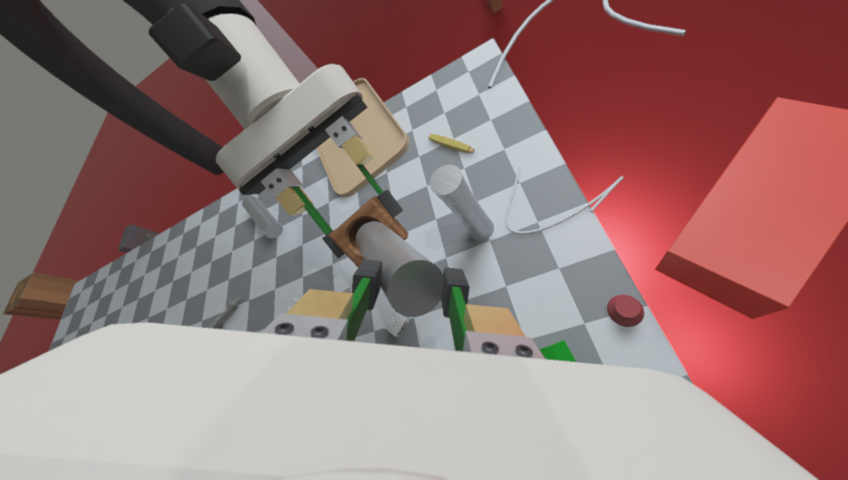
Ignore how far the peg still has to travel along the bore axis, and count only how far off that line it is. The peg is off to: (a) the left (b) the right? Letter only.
b

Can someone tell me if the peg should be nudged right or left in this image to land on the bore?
It should be nudged left.

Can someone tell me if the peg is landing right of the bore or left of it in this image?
It's landing right of it.

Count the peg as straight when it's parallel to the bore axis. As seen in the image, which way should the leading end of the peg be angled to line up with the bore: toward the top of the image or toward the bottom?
bottom

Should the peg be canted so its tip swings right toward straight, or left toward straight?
Right

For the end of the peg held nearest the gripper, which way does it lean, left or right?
right
